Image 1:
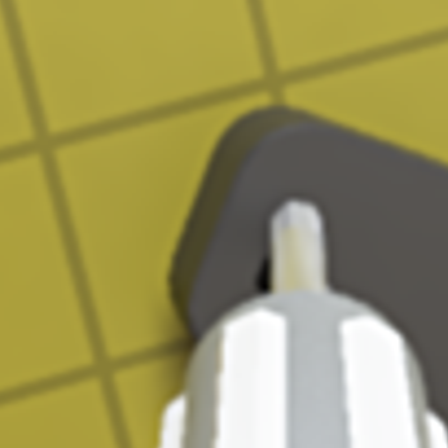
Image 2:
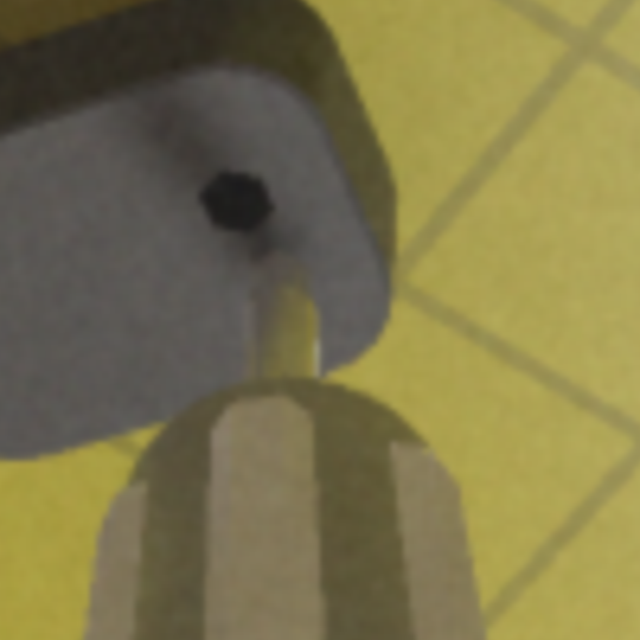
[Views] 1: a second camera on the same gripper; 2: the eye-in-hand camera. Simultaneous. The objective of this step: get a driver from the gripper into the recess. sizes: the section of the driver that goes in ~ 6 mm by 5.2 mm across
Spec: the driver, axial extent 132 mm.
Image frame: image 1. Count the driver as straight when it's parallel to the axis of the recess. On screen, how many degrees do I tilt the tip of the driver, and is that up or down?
7.1°, down
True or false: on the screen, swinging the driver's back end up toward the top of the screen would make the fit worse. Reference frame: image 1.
False
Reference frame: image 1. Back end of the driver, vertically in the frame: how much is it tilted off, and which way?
7.1°, down
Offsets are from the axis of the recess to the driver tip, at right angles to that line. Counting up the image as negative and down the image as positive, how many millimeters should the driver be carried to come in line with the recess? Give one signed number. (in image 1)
+7.4 mm
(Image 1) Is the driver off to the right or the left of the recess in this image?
The right
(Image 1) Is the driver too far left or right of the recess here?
right
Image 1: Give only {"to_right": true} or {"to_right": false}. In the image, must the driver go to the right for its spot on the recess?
{"to_right": false}
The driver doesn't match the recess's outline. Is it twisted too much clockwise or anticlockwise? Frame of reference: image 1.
clockwise
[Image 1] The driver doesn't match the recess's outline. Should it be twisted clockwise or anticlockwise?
anticlockwise
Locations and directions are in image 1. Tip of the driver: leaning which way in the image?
Right
